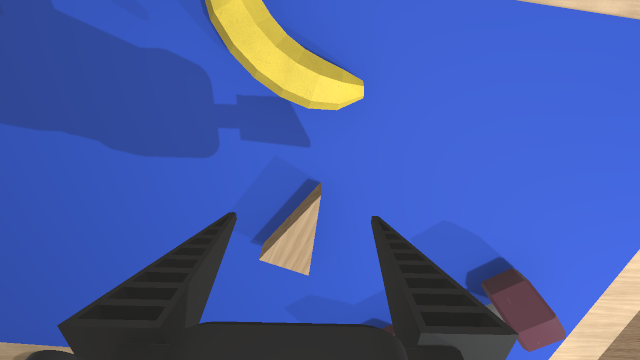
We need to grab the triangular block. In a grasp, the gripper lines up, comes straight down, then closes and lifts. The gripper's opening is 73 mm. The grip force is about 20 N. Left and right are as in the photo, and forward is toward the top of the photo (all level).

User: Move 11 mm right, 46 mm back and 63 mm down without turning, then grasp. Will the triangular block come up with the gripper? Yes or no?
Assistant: Yes

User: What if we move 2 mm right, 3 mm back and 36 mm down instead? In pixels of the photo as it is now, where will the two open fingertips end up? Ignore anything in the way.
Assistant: (254, 189) and (364, 192)

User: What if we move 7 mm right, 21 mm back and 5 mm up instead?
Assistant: (251, 252) and (382, 255)

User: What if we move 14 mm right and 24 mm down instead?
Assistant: (269, 193) and (387, 197)

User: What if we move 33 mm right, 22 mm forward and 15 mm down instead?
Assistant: (297, 167) and (428, 171)

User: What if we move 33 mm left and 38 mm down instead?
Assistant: (201, 183) and (312, 186)

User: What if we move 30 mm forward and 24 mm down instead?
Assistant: (240, 148) and (368, 152)

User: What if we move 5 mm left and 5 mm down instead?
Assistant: (229, 211) and (360, 214)

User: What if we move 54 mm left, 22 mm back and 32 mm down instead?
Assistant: (174, 216) and (282, 218)
